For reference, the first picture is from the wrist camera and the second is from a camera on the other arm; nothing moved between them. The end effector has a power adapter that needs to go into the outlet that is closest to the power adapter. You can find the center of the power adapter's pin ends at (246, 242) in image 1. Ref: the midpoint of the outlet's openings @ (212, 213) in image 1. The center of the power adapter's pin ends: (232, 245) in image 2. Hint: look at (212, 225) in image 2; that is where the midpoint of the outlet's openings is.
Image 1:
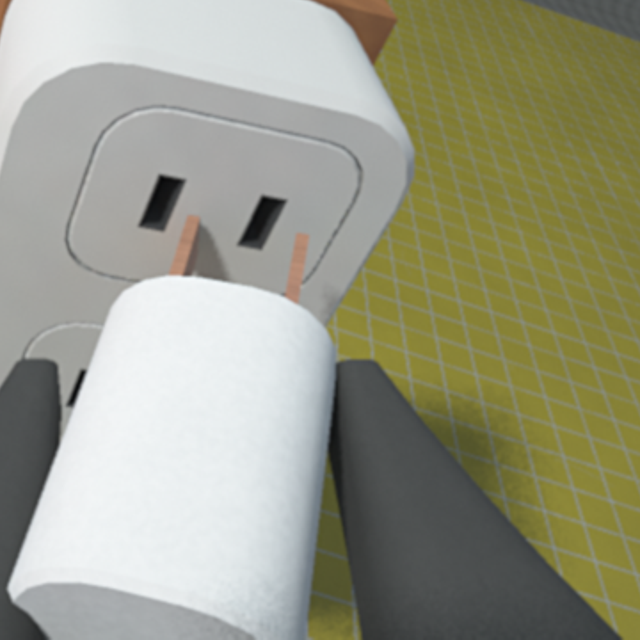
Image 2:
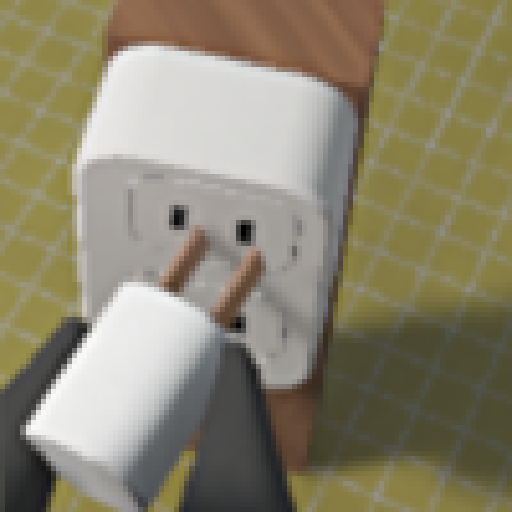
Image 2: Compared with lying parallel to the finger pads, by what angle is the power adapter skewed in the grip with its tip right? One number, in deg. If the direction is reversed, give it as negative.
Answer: 14.7
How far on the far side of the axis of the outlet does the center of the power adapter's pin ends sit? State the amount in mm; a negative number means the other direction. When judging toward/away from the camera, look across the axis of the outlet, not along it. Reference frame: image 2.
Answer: 1
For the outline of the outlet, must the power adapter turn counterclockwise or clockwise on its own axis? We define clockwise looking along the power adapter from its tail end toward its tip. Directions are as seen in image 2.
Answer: Clockwise
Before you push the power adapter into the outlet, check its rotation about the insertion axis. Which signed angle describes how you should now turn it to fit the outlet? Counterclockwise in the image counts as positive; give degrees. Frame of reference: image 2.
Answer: -17.0°
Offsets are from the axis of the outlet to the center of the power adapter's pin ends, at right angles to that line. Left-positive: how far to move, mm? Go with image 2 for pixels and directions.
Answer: 5 mm
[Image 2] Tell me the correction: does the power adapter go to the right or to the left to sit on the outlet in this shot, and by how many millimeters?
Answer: To the left, 5 millimeters
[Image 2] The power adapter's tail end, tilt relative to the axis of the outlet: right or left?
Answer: Left
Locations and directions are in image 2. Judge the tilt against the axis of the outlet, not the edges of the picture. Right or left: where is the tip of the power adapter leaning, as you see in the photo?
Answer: right
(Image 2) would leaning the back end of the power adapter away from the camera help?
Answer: no
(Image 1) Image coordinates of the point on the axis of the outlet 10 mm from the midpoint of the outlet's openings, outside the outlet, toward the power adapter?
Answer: (225, 270)
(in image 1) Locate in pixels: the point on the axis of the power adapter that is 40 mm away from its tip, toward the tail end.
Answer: (174, 543)
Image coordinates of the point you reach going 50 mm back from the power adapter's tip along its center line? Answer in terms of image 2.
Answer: (86, 471)
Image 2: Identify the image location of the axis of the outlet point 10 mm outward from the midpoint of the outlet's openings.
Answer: (199, 270)
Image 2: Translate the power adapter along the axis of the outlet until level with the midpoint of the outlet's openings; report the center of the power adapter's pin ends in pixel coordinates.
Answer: (234, 234)
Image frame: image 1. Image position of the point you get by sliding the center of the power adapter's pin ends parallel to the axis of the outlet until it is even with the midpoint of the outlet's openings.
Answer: (242, 229)
